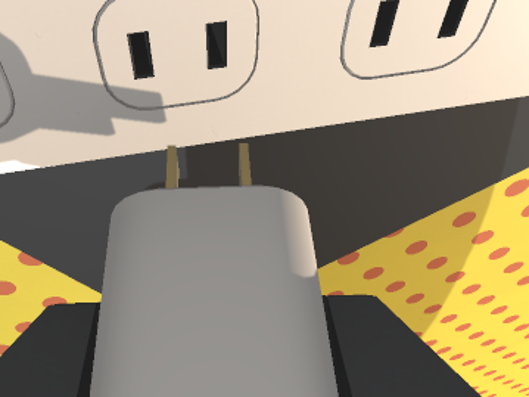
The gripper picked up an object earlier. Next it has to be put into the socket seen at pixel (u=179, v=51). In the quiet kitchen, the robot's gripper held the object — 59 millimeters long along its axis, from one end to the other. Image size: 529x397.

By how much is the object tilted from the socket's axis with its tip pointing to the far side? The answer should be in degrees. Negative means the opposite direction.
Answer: -1
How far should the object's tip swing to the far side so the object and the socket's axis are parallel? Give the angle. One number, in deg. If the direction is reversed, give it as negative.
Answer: 1
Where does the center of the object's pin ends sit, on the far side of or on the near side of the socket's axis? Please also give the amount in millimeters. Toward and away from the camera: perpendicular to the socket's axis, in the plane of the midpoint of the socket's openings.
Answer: 16.4 mm to the far side
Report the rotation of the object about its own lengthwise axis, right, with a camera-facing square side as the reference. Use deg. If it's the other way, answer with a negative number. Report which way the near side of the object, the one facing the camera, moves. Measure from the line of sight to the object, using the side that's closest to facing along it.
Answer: -1
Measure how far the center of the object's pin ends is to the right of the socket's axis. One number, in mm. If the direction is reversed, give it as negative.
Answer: 0.3
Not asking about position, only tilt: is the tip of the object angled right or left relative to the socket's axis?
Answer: right
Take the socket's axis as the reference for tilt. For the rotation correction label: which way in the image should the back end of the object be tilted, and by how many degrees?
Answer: Right, 10°
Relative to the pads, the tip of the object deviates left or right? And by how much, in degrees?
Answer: 0°
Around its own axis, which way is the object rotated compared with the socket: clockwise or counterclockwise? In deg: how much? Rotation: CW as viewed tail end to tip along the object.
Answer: 0°
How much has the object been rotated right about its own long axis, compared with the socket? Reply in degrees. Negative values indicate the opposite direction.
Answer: 0
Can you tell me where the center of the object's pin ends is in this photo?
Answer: (208, 155)
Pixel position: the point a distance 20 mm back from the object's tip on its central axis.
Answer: (210, 245)
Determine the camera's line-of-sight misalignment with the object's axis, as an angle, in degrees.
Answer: 45
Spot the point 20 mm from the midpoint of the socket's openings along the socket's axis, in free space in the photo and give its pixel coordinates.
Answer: (199, 128)
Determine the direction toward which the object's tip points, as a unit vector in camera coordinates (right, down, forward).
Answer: [-0.02, -0.83, 0.56]
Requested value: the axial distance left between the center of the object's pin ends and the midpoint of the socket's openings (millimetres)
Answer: 8.3
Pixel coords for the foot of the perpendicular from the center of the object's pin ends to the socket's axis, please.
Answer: (186, 80)
